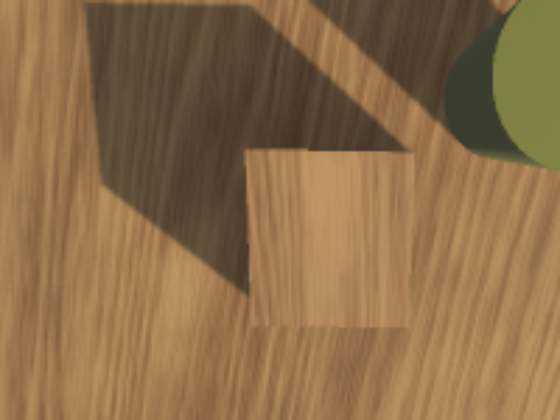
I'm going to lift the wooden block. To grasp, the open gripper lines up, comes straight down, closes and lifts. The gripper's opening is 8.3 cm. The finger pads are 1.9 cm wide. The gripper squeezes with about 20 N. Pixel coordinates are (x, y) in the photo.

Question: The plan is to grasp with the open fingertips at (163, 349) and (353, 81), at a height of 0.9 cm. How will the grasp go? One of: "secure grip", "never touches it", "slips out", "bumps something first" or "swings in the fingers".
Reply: slips out
